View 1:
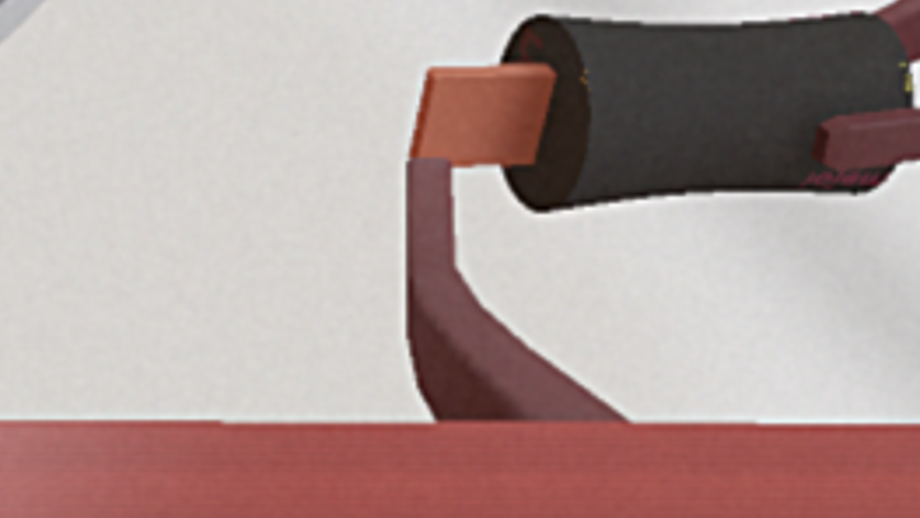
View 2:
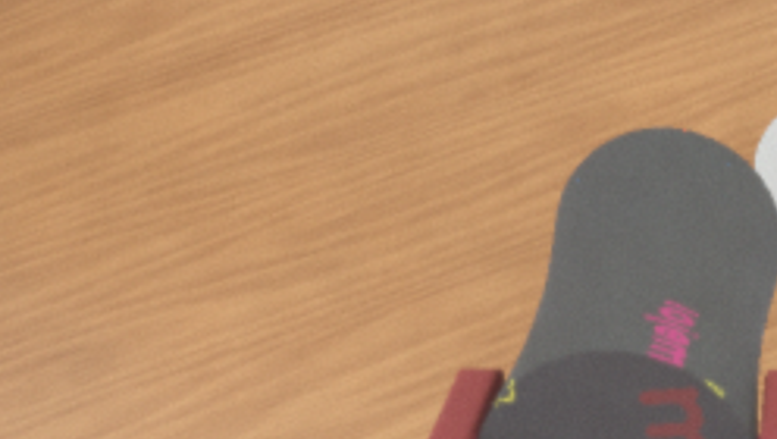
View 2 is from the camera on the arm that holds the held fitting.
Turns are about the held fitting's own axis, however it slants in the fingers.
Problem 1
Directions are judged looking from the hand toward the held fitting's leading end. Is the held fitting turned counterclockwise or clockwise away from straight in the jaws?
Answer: counterclockwise
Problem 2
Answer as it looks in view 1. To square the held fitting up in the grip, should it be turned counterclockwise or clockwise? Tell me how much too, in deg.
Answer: counterclockwise, 6 deg
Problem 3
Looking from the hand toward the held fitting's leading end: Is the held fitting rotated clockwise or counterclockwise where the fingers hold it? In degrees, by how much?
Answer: counterclockwise, 6 deg
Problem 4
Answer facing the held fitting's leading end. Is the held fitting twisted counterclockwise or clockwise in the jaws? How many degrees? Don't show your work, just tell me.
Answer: clockwise, 6 deg
